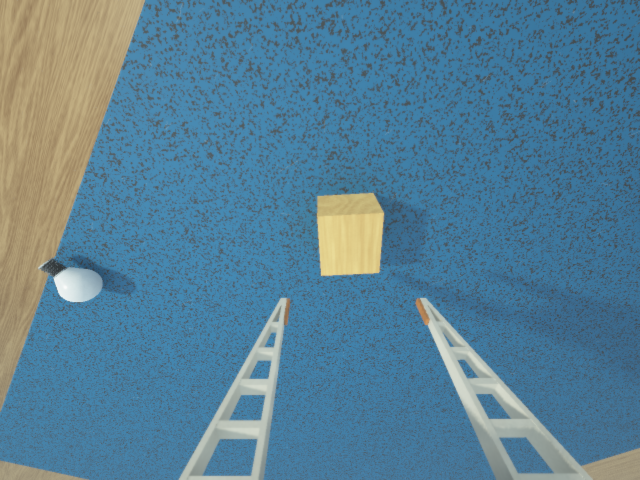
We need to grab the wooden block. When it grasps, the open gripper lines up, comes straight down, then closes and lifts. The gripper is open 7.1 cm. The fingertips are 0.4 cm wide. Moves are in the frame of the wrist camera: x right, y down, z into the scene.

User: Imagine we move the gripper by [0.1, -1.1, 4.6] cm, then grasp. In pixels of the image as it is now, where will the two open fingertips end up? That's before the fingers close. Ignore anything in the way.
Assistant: [298, 271] and [393, 271]

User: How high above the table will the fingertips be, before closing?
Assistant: 2.1 cm

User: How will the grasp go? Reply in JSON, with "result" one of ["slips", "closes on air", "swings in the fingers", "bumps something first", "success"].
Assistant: {"result": "closes on air"}

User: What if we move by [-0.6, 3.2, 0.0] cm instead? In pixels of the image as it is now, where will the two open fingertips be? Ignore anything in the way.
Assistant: [279, 357] and [404, 357]

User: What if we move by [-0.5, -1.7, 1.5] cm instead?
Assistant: [285, 268] and [399, 268]
